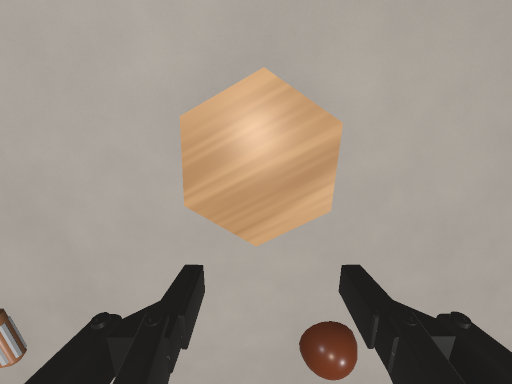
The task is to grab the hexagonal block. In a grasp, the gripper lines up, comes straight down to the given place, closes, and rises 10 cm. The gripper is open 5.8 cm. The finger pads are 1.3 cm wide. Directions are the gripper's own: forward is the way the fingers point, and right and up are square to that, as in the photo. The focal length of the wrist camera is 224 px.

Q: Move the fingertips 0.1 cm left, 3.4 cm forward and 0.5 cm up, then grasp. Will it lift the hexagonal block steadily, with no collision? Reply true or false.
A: false
